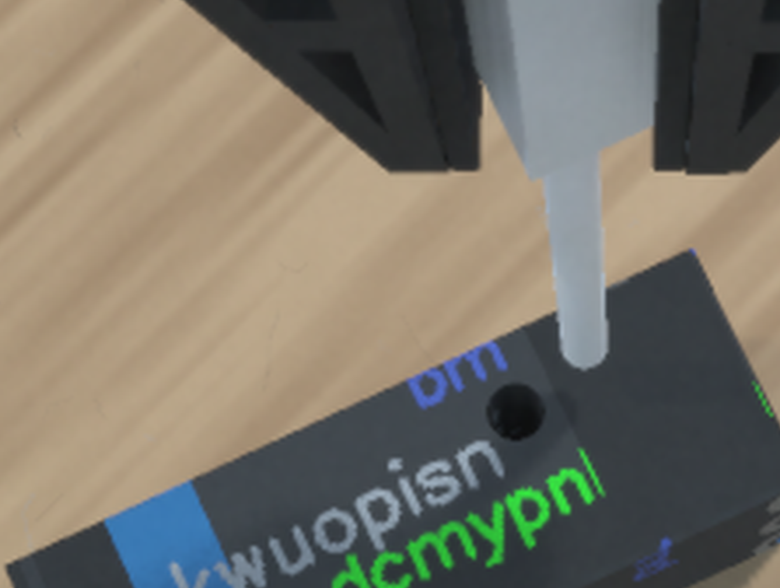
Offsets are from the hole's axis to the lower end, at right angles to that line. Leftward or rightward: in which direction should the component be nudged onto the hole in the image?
Leftward
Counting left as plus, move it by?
8 mm
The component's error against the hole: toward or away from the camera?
Away
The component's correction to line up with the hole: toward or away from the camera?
Toward
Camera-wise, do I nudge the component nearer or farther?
nearer
